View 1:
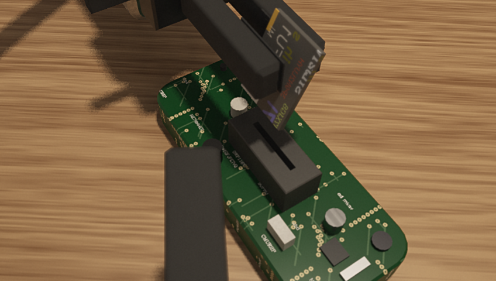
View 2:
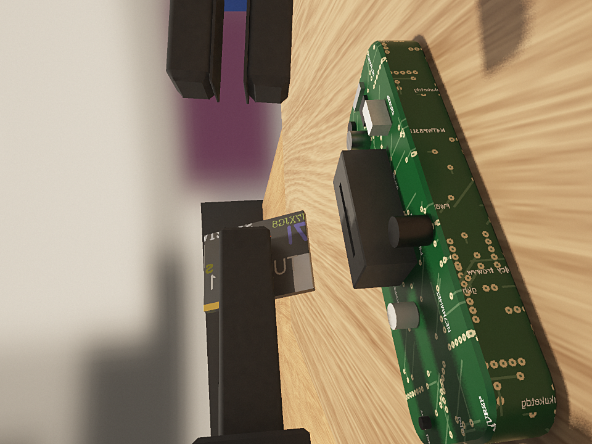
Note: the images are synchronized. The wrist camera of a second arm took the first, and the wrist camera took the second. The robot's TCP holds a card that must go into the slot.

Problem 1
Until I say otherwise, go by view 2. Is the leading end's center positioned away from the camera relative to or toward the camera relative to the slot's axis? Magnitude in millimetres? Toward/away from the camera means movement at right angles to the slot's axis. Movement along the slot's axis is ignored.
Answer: toward, 4.3 mm
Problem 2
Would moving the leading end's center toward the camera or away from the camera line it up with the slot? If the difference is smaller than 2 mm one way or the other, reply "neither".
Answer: away
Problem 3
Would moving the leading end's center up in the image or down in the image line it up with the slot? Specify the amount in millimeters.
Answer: up, 7.9 mm
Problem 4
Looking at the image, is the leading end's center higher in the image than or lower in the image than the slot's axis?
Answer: lower
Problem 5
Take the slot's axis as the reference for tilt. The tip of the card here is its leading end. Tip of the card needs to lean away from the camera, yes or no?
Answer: Yes
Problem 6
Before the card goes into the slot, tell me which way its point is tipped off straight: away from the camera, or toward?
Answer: Toward
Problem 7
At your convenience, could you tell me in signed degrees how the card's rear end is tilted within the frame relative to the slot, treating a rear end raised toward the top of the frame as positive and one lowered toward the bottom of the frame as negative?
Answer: -10.1°
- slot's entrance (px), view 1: [273, 145]
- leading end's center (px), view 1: [261, 107]
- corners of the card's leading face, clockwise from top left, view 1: [240, 85], [245, 85], [282, 130], [278, 131]
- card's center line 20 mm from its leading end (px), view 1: [284, 61]
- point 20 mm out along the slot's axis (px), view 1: [277, 109]
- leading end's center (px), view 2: [309, 248]
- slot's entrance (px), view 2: [346, 218]
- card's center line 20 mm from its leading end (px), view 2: [242, 264]
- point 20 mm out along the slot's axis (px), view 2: [278, 222]
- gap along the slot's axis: 12.2 mm
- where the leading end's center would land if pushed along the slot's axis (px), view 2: [352, 245]
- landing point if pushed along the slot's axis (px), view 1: [259, 128]
